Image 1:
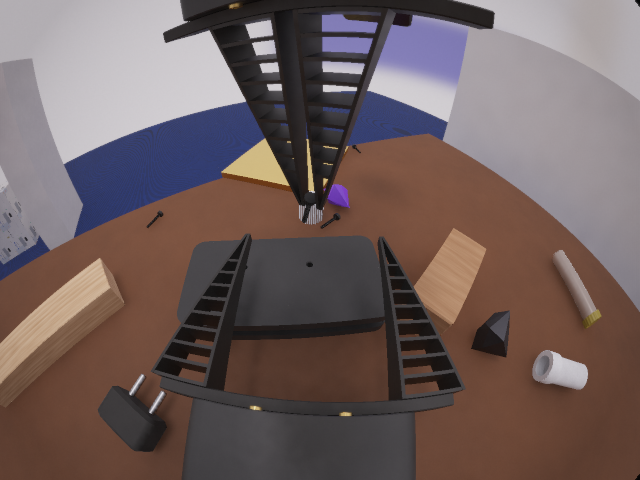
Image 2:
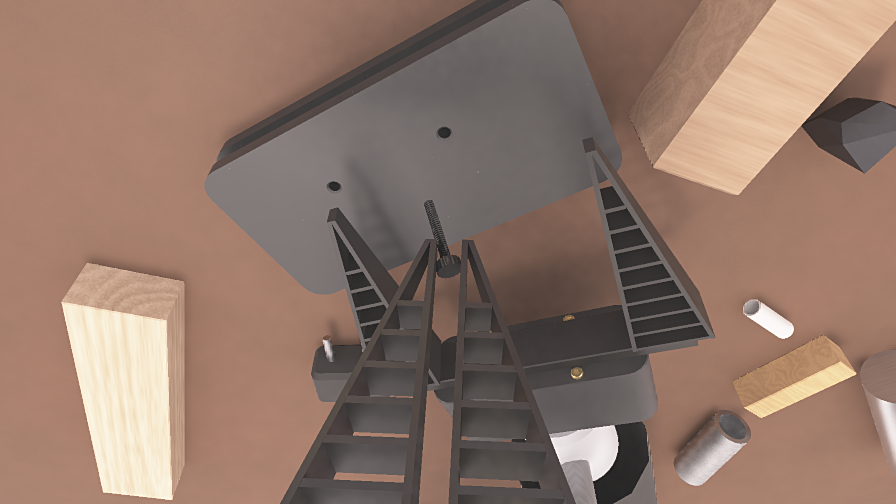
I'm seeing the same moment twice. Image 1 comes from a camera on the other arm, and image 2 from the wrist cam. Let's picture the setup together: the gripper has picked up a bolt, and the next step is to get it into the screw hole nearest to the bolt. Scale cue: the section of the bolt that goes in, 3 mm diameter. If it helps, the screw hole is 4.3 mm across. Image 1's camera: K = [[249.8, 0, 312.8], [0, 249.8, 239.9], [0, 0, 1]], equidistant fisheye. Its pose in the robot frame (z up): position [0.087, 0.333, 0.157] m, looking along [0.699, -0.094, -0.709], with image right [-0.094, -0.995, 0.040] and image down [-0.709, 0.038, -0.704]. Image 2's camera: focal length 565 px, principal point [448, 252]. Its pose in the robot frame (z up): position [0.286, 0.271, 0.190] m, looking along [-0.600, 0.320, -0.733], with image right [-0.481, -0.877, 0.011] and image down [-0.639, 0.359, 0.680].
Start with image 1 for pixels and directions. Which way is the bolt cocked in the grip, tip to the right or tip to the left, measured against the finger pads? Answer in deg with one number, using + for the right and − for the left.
-17.6
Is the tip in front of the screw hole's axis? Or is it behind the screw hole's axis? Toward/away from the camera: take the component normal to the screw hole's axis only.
behind
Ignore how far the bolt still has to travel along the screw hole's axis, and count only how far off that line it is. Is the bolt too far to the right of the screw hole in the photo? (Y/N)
N
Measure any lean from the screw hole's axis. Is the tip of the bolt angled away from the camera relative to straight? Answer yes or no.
yes
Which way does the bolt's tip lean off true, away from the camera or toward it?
Away
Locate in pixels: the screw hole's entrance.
[309, 264]
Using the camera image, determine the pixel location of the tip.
[304, 221]
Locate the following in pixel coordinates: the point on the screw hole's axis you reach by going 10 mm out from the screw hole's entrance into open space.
[310, 254]
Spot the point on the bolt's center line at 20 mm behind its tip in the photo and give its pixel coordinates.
[309, 201]
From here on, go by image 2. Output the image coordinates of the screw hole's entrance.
[444, 133]
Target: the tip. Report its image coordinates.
[428, 202]
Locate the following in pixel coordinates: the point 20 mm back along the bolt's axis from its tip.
[446, 258]
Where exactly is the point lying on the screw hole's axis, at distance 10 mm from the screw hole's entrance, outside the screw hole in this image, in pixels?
[444, 150]
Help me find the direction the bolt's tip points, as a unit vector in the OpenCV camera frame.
[-0.26, -0.81, 0.53]
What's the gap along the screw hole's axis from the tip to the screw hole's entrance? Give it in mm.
38 mm
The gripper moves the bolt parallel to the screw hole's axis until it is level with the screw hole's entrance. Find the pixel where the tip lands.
[430, 134]
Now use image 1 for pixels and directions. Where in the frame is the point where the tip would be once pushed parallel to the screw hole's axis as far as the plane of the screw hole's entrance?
[303, 261]
